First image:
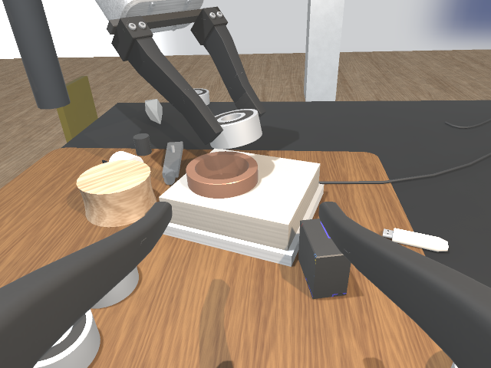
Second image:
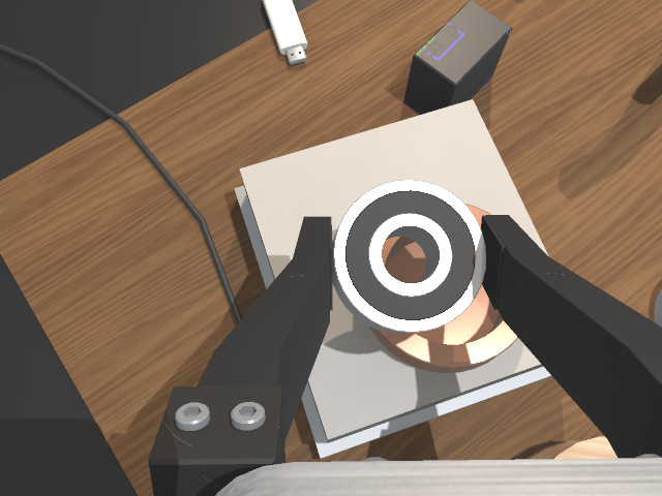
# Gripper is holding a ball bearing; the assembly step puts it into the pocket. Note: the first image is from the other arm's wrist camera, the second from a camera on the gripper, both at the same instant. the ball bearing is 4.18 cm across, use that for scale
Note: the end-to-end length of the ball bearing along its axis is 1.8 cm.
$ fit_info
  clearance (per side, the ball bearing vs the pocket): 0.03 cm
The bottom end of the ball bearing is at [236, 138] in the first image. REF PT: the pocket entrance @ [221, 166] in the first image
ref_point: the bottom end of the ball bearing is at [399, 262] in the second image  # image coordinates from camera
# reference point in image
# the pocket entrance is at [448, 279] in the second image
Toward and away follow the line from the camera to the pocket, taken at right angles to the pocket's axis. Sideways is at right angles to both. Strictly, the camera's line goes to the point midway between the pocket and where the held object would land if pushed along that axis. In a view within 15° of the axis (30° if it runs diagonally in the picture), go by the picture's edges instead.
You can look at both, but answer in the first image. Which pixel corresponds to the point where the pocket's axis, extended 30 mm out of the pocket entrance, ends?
[219, 130]

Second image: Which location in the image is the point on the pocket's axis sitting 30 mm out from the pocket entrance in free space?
[468, 248]

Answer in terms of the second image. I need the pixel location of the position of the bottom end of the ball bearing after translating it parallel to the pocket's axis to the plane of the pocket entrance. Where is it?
[393, 279]

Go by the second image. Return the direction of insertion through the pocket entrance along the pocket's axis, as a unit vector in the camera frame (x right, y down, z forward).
[-0.01, 0.34, 0.94]

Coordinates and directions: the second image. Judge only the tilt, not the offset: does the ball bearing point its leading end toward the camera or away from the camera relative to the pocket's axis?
Away

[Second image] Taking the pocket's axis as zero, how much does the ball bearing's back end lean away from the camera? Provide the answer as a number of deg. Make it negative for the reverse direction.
-9

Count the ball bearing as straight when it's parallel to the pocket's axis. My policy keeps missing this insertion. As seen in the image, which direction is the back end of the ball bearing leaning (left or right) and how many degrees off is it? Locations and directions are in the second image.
Right, 8 degrees

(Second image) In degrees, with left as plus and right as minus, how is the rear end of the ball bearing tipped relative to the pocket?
-8°

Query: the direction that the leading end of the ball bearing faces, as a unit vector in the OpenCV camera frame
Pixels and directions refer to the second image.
[-0.06, 0.15, 0.99]

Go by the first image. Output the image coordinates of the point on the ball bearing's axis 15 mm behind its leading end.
[231, 120]

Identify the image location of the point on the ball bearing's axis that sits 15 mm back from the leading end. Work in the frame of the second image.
[408, 255]

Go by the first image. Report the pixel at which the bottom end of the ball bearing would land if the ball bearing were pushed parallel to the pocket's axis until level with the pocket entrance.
[237, 158]

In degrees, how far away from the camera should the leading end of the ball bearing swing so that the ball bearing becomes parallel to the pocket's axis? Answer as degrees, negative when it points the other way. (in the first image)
6

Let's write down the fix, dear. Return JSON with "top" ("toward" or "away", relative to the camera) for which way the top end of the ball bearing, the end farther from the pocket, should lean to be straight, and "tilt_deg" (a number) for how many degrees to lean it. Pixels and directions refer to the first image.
{"top": "toward", "tilt_deg": 6}
